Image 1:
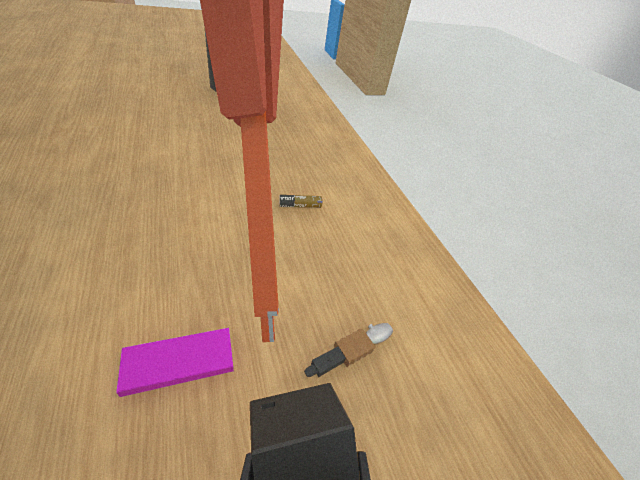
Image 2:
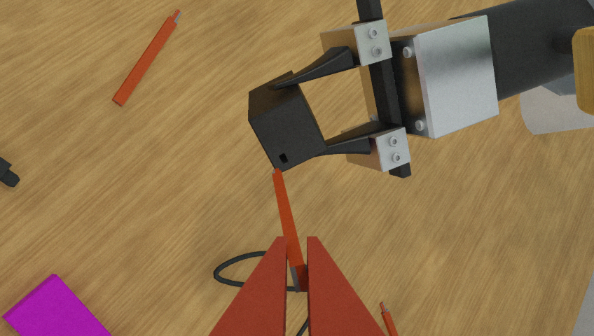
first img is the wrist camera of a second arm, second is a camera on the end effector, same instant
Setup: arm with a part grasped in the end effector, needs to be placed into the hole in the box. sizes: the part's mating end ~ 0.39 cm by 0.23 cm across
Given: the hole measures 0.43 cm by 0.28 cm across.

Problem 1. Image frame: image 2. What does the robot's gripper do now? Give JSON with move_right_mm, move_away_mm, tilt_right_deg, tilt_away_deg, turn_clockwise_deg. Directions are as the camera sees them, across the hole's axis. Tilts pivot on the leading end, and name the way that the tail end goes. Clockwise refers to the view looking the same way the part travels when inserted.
{"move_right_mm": 3.5, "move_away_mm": 1.5, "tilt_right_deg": -2, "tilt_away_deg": 3, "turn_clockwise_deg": -14}

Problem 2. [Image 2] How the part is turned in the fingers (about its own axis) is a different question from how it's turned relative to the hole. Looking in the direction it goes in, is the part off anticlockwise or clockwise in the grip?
anticlockwise

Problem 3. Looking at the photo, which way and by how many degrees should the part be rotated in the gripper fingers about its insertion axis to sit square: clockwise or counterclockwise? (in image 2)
clockwise, 12°
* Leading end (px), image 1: (268, 340)
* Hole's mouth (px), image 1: (268, 405)
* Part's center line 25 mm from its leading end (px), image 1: (263, 262)
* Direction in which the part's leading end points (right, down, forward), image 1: [0.05, 0.99, 0.09]
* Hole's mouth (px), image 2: (283, 158)
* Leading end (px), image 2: (276, 173)
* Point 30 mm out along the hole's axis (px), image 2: (288, 186)
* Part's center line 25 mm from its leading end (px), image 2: (281, 195)
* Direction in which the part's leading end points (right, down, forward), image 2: [-0.10, -0.30, 0.95]
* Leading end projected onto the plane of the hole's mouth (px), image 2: (274, 156)
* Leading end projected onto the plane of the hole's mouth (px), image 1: (275, 398)

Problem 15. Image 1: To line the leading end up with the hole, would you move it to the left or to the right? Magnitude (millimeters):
2.5 mm left
